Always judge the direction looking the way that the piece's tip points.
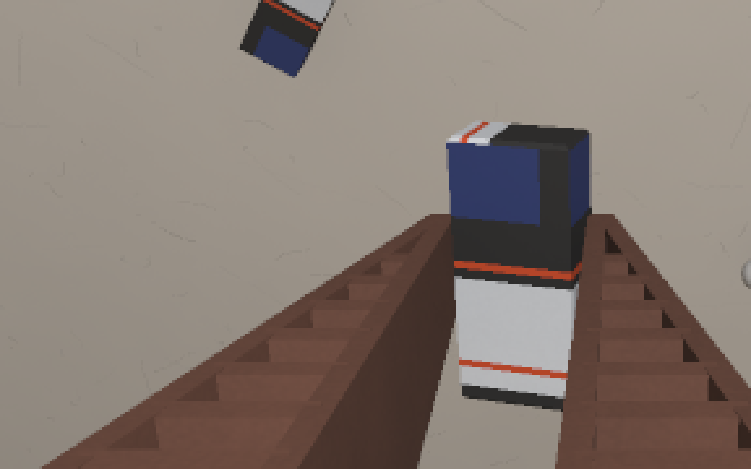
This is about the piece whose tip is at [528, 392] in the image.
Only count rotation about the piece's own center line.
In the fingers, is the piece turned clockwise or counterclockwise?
clockwise
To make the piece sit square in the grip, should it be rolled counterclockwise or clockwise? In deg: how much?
15° counterclockwise
